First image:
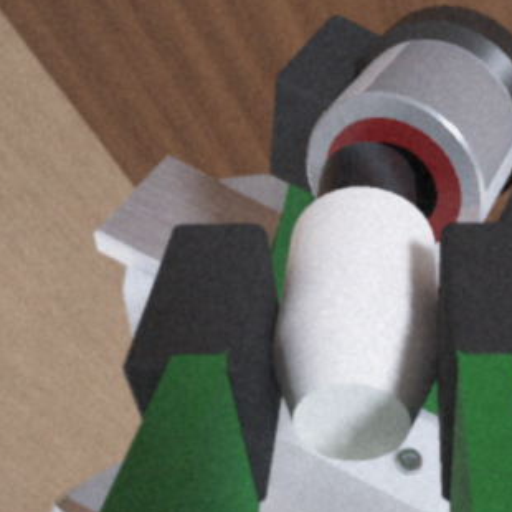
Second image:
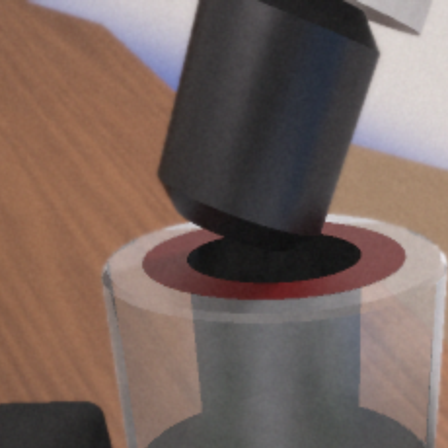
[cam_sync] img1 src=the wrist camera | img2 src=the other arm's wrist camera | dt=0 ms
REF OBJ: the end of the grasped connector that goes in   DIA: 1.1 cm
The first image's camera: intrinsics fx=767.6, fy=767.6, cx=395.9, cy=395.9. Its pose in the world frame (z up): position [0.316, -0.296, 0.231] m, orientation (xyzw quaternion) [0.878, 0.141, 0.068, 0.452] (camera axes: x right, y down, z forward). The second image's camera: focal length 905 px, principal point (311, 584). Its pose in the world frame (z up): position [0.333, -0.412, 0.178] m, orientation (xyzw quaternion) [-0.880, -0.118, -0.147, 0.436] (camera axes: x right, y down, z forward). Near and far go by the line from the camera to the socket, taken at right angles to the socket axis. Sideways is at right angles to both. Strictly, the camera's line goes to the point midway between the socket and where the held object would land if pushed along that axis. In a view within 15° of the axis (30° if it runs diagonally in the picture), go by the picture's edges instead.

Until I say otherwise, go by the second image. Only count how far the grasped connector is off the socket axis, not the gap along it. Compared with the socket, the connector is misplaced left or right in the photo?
Left
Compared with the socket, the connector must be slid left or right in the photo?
Right
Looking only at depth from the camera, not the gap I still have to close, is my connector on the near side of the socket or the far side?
It's on the far side.
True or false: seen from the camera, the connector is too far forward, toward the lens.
False
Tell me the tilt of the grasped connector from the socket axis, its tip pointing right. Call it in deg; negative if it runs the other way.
-21
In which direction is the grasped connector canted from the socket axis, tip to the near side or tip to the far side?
near side
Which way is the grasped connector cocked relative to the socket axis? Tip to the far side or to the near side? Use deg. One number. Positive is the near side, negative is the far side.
+5
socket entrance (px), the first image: (391, 187)
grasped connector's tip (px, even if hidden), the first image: (367, 179)
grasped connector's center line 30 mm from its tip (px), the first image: (356, 357)
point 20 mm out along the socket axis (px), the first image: (318, 287)
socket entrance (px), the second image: (274, 255)
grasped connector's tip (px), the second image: (233, 228)
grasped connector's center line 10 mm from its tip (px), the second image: (280, 62)
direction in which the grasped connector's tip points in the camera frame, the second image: [-0.33, 0.82, 0.47]
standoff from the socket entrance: 1.5 mm
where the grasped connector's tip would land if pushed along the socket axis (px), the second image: (234, 253)
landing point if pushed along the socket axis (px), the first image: (373, 172)
